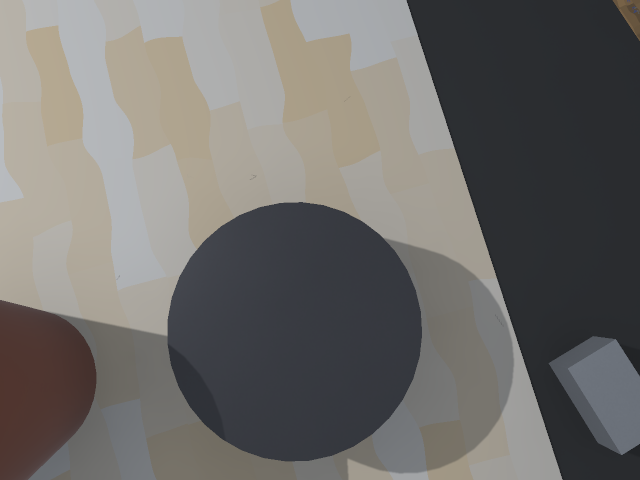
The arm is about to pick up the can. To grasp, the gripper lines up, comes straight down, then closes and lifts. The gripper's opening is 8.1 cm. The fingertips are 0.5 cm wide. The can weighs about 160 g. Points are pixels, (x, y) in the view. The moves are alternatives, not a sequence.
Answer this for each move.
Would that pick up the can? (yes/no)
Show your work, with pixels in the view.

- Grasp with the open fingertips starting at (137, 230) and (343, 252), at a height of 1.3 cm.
Way in: a finger hits the can at (347, 240).
Answer: no

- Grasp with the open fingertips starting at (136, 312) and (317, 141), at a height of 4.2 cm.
Way in: clear.
Between the pads: nothing. They close 0.7 cm short of it.
Answer: no
